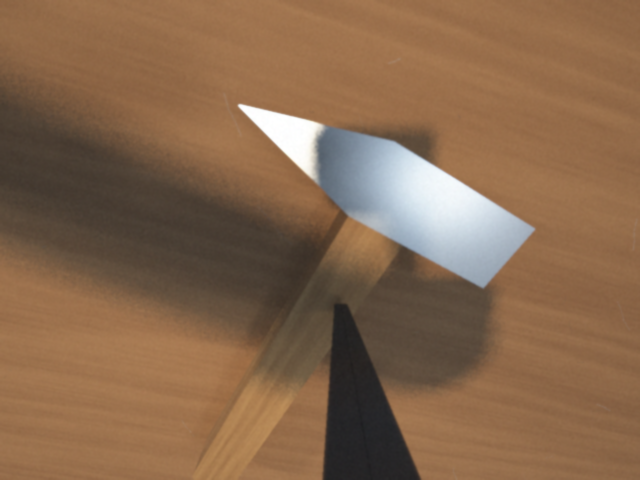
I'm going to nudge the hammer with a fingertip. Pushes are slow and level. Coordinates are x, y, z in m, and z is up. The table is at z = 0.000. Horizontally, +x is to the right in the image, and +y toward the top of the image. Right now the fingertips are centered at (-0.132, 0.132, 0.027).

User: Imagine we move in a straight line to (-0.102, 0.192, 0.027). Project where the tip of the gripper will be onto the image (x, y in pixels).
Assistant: (419, 182)

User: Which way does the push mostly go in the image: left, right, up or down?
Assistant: up

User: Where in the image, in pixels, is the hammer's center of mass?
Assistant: (385, 220)

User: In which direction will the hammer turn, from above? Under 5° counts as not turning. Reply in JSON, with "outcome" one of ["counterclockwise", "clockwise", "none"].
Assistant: {"outcome": "none"}

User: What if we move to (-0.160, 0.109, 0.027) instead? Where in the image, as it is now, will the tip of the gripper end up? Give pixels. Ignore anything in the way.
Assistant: (284, 347)

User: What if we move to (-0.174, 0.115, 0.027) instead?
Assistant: (256, 337)
